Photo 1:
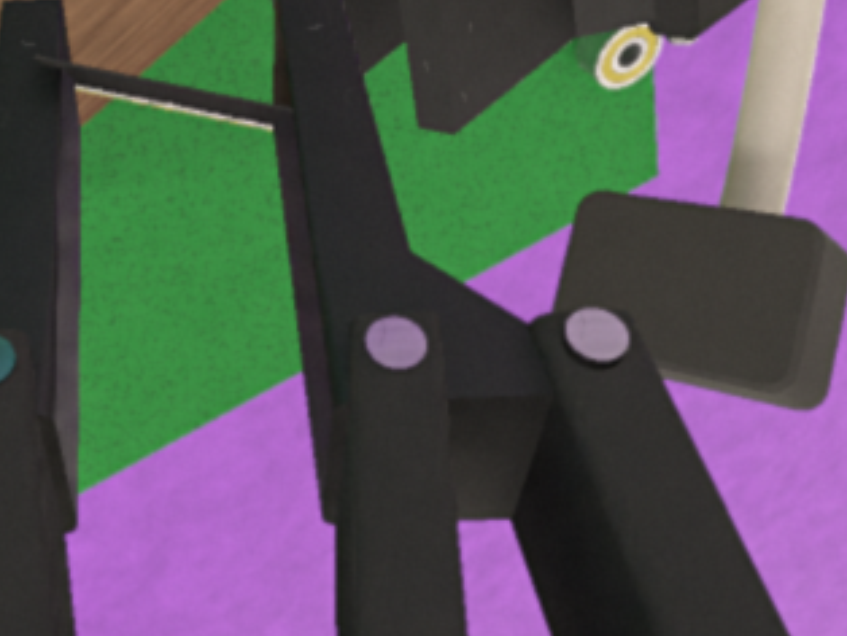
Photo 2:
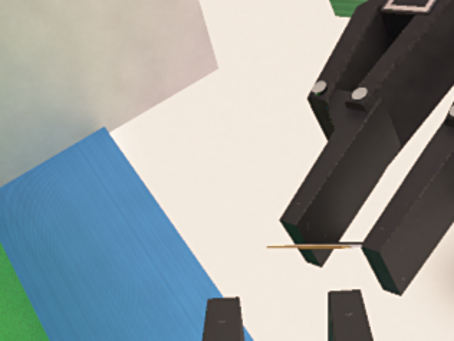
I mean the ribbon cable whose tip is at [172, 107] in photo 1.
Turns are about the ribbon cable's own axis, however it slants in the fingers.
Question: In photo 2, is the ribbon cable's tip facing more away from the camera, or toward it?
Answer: Toward
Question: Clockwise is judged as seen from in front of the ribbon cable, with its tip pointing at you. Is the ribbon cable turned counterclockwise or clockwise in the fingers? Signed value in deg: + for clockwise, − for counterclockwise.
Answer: -15
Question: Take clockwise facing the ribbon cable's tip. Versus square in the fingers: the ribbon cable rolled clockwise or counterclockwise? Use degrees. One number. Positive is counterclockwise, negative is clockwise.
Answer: 15
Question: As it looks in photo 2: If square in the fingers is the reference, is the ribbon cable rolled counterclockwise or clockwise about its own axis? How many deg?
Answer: Counterclockwise, 15 deg
